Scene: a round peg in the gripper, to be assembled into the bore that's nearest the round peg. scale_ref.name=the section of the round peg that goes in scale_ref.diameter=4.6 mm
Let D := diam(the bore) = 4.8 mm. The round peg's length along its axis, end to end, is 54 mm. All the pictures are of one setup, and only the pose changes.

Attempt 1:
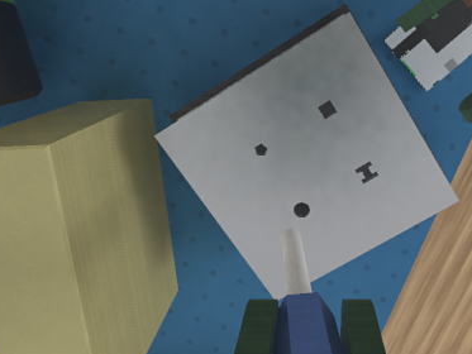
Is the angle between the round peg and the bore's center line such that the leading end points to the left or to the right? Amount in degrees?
6° left
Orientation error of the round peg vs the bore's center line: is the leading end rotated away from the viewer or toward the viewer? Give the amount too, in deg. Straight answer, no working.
6° away
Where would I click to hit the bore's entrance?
x=301, y=210
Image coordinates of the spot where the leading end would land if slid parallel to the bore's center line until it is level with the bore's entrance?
x=294, y=203
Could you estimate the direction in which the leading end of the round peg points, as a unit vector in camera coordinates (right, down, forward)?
[-0.11, -0.14, 0.98]

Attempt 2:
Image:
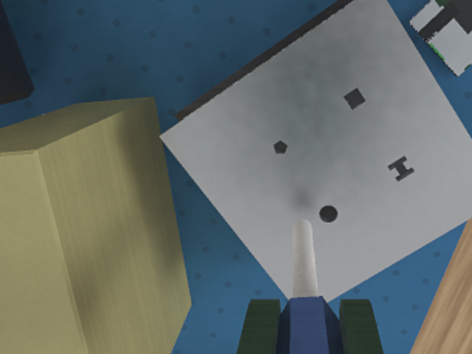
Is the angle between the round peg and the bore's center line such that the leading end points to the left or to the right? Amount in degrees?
3° left
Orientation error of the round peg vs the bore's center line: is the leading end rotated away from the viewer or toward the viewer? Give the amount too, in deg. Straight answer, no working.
0°
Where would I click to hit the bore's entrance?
x=328, y=214
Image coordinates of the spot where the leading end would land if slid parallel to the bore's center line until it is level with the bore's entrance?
x=302, y=215
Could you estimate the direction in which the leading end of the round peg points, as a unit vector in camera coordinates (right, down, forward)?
[-0.05, -0.22, 0.97]

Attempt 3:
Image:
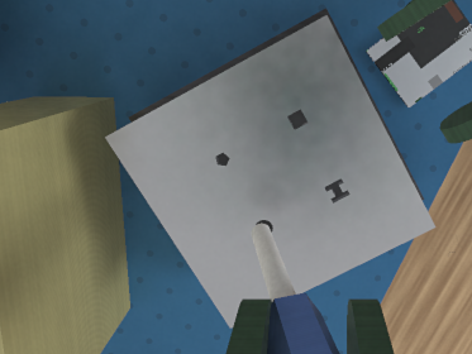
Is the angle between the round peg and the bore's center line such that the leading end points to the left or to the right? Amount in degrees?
15° left
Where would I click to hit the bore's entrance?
x=263, y=228
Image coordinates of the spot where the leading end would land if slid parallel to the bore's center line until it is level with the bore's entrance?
x=264, y=215
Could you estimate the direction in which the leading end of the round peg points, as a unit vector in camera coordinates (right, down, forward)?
[-0.27, -0.19, 0.94]

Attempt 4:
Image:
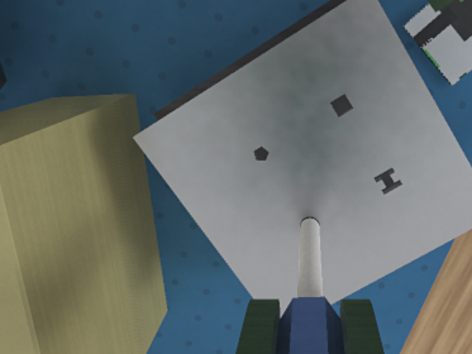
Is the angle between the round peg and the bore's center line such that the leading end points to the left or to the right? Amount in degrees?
0°
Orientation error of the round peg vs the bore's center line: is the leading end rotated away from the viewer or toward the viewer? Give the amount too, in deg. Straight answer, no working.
0°
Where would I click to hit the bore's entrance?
x=309, y=225
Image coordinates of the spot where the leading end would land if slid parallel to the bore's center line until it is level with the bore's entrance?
x=309, y=225
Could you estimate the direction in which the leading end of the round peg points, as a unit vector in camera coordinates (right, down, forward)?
[0.00, -0.23, 0.97]
